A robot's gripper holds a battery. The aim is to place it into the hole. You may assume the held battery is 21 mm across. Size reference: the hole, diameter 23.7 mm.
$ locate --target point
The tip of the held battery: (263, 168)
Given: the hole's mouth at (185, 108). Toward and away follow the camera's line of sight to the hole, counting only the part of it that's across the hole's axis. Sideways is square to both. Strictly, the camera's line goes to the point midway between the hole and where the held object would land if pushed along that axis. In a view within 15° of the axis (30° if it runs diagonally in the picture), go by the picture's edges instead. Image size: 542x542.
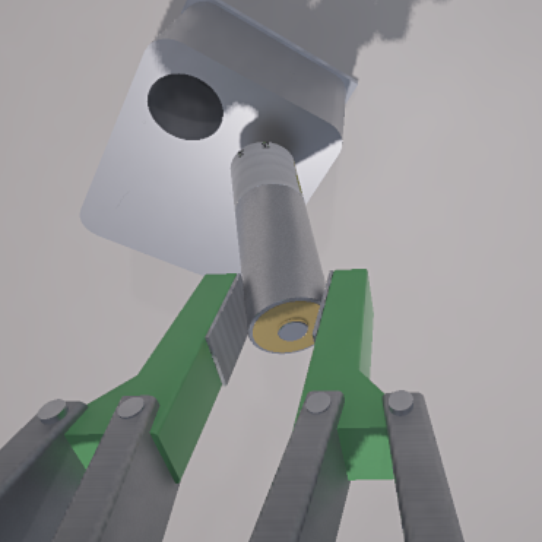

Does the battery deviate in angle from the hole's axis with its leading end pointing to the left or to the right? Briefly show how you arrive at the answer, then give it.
Leading end at (263, 168)
50 mm back along its center line: (282, 271)
If it were straight, that would be at (233, 262)
The difference has a component of 48.3 px to the right
At about 3.81 px/mm, that's 48.3 / 3.81 = 12.7 mm
Its back end leans asin(12.7 / 50) = 15° that way, so its leading end points to the left
Answer: Left
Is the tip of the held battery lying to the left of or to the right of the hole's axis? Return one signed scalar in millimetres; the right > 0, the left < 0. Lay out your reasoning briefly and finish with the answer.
Leading end at (263, 168), hole at (185, 108)
Gap along the axis ≈ 9.7 mm
Pushed straight in, it lands at (267, 154)
Its miss has a component of 93.4 px to the right
Scale that way ≈ 3.15 px/mm
Offset = 93.4 / 3.15 = 29.7 mm
Answer: 29.7
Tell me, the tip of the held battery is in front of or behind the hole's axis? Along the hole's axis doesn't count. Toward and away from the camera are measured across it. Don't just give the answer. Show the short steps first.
Leading end at (263, 168), hole at (185, 108)
Gap along the axis ≈ 9.7 mm
Pushed straight in, it lands at (267, 154)
Its miss has a component of 7.5 px away from the viewer
Scale that way ≈ 2.55 px/mm
Offset = 7.5 / 2.55 = 2.9 mm
Answer: Behind
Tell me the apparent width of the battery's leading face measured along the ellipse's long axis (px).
64 px
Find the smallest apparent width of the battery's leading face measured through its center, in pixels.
51 px
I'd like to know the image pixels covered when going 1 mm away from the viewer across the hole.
2.7
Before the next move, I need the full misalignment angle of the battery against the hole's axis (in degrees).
15°
